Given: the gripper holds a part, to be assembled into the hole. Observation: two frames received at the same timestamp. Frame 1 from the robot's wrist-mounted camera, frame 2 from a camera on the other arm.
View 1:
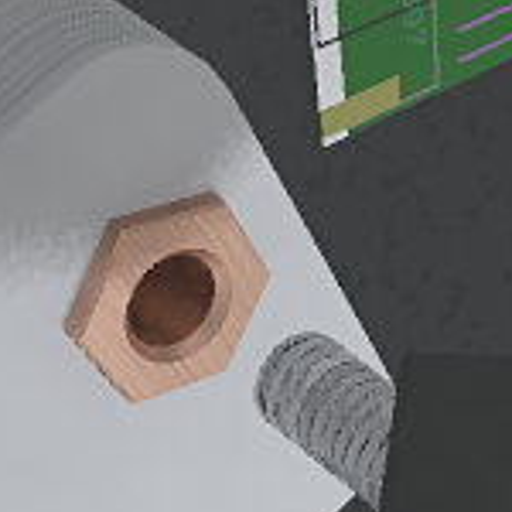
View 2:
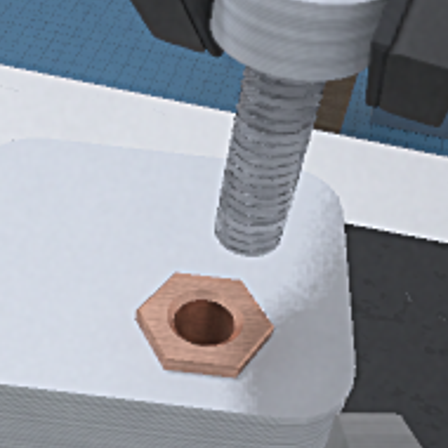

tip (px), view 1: (294, 376)
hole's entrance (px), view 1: (179, 307)
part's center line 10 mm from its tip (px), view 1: (363, 430)
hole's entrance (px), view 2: (205, 317)
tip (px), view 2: (247, 234)
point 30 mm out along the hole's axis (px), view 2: (232, 167)
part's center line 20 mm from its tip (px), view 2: (275, 113)
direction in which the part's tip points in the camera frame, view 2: [-0.07, 0.60, 0.80]
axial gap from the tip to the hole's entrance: 19.5 mm
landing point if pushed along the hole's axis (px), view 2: (227, 324)
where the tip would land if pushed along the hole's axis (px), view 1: (170, 277)

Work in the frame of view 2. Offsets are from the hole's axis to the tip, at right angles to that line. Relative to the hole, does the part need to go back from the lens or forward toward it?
Back from the lens, 0.6 mm.

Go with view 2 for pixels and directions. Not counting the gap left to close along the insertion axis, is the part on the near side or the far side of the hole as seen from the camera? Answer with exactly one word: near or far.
near

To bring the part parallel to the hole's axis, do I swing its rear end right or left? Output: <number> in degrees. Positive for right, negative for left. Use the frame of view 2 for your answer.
-0.7

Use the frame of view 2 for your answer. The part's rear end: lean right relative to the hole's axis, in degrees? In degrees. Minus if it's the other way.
0.7

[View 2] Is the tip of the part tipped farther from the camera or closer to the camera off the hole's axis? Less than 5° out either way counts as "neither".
neither
